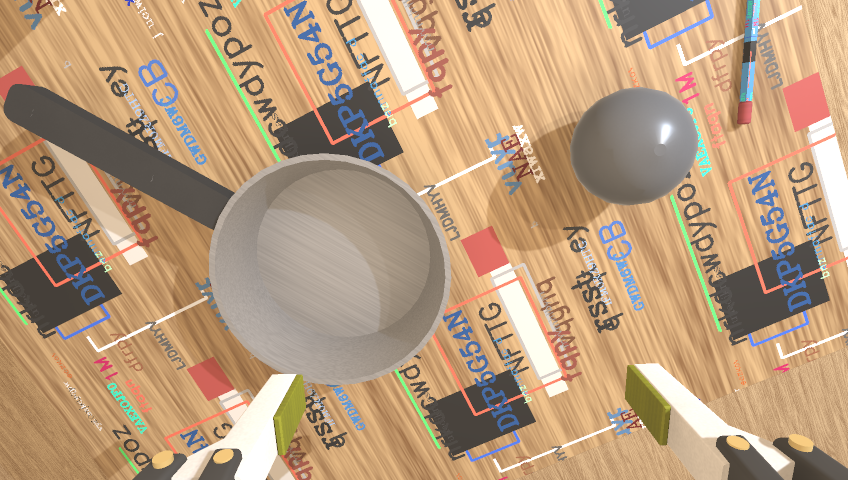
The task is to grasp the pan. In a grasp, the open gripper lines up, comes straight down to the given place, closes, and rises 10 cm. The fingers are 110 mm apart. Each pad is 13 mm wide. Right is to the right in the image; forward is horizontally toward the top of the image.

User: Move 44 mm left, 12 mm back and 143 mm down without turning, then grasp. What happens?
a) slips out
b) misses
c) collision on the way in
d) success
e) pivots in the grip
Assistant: e

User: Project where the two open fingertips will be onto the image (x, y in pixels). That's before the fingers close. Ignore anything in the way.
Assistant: (298, 285) and (462, 279)

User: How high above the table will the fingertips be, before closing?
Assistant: 16 mm

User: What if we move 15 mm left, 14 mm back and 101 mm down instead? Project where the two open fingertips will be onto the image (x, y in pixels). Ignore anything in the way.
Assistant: (327, 312) and (518, 306)

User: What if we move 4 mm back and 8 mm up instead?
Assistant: (298, 414) and (635, 405)

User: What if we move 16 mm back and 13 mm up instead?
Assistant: (297, 458) and (637, 449)

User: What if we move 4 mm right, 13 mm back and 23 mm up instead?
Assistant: (298, 471) and (666, 462)
